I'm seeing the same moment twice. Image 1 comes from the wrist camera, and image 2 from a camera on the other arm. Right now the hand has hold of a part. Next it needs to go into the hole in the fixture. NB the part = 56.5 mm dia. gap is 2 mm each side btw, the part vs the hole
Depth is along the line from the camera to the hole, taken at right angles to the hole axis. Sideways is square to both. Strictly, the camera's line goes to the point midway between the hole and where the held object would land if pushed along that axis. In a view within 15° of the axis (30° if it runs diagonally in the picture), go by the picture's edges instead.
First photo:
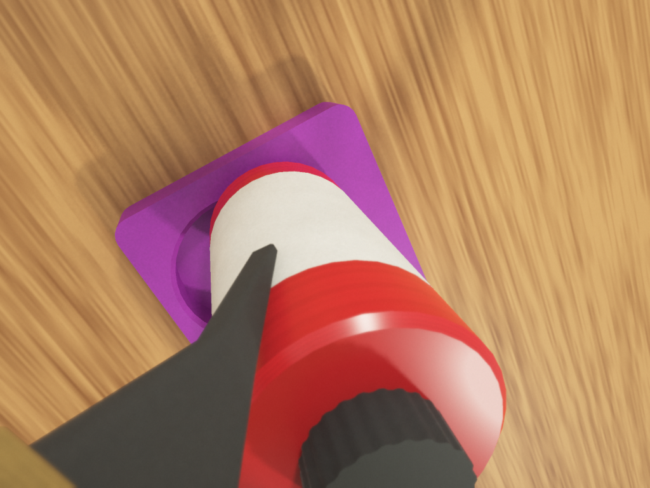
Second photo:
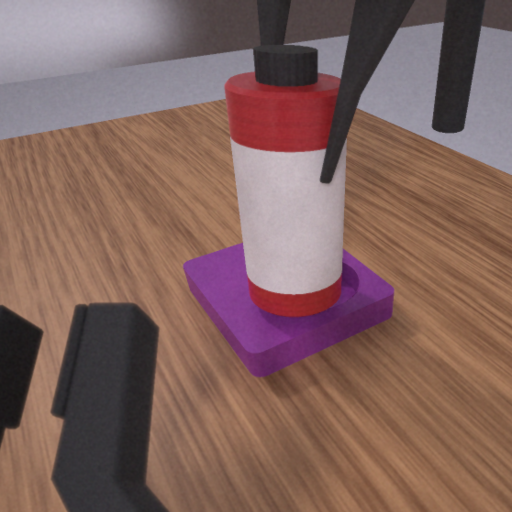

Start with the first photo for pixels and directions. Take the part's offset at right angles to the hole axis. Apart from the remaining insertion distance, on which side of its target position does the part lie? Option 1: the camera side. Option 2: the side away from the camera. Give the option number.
1
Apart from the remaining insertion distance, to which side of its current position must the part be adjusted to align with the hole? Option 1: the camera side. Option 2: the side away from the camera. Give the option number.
2
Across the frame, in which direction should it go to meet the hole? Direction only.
left
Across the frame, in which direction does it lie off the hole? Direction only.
right
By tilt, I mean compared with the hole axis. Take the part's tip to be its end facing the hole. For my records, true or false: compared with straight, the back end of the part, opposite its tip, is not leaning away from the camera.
False
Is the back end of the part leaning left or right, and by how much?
Left, 4°
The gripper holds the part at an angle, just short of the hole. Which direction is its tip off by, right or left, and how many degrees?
Right, 4 degrees
